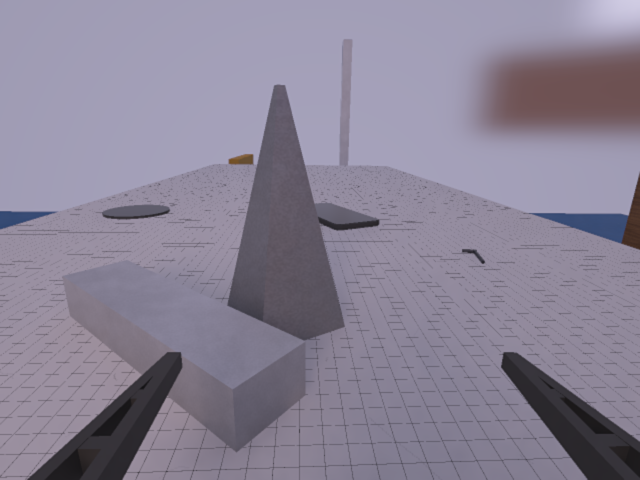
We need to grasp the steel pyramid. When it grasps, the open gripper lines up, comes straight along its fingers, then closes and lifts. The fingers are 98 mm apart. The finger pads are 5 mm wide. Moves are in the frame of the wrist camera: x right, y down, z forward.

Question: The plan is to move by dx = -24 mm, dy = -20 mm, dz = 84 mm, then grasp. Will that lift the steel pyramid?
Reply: No.
